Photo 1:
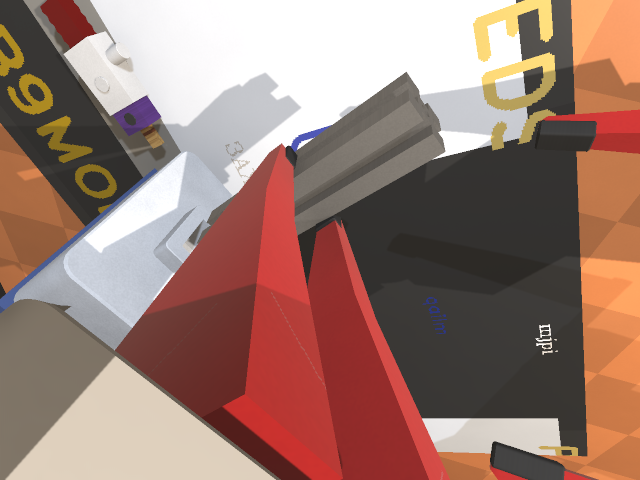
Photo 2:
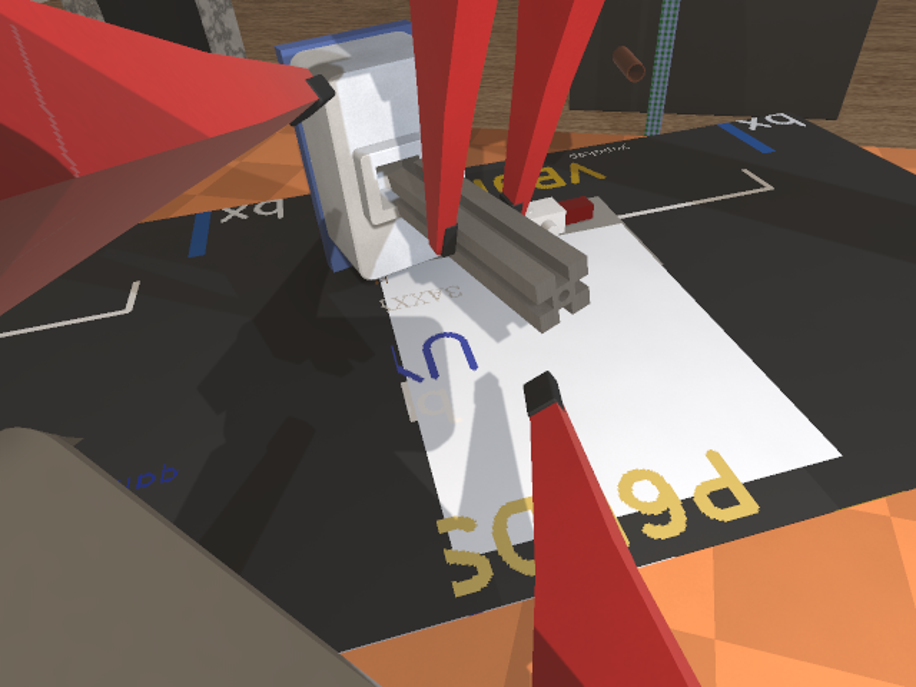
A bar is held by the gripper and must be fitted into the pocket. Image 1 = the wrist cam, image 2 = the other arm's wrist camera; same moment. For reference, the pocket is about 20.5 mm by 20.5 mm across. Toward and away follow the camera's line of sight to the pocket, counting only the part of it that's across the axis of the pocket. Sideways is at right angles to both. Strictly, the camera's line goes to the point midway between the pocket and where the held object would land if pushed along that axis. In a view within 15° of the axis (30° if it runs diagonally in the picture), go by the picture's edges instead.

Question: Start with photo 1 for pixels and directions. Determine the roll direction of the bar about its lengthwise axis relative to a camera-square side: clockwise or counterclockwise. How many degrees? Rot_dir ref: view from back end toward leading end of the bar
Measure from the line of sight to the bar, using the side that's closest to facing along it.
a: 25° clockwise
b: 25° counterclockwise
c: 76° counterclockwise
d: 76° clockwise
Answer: b
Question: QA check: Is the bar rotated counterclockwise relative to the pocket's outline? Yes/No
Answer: Yes
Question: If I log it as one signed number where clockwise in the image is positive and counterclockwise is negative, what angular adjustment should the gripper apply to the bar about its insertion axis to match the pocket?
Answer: 9°
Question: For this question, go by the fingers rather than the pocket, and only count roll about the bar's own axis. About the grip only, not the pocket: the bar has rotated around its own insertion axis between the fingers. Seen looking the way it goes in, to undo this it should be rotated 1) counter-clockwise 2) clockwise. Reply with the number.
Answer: 2
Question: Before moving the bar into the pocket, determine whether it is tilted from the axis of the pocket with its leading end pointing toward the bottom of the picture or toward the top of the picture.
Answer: Down
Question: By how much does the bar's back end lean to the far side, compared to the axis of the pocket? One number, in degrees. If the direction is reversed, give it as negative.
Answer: -1
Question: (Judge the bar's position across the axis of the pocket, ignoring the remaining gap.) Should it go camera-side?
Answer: No.
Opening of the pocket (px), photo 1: (209, 248)
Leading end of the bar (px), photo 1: (222, 240)
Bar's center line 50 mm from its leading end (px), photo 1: (308, 185)
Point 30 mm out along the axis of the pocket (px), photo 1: (255, 221)
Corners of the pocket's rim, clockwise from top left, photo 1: (203, 219), (233, 250), (215, 278), (182, 245)
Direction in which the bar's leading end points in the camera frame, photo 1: [-0.76, 0.40, 0.52]
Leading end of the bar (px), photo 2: (414, 185)
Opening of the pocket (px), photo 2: (400, 183)
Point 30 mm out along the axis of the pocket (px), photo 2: (432, 209)
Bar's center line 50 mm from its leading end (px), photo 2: (479, 233)
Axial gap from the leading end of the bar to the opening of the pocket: 12.2 mm
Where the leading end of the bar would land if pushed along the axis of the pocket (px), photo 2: (401, 175)
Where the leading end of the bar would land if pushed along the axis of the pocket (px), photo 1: (204, 250)
